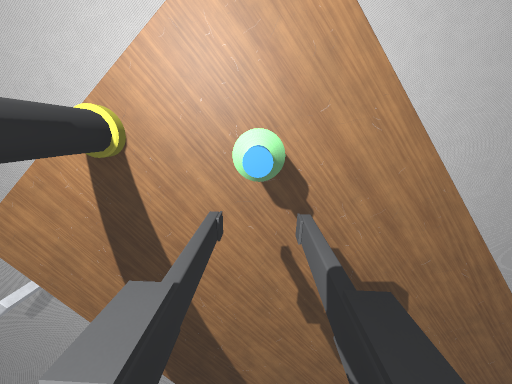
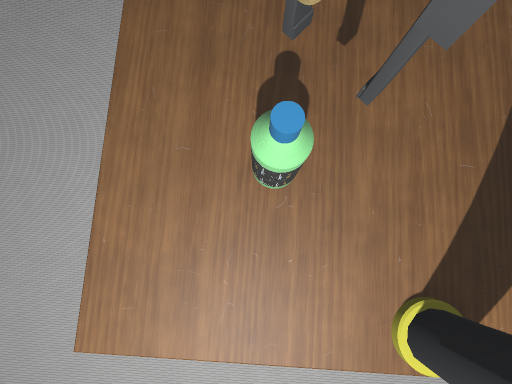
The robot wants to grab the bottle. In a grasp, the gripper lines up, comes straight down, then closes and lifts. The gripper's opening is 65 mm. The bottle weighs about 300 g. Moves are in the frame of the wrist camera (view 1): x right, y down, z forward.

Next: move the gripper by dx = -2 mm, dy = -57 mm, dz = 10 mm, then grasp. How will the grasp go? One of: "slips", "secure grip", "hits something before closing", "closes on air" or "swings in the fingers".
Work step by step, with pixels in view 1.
Open fingertips: (222, 159) and (292, 161)
Their height above the table: 167 mm
Way in: clear.
The fingers overlap it by 8 mm from their tips.
Width at the pads: 27 mm
Once gripped, the pads press on it head-on.
Weight: about 300 g
Center of mass: (259, 152), 1 mm horizontally from the middle of where it's gripped
The pads can hold that.
Answer: secure grip
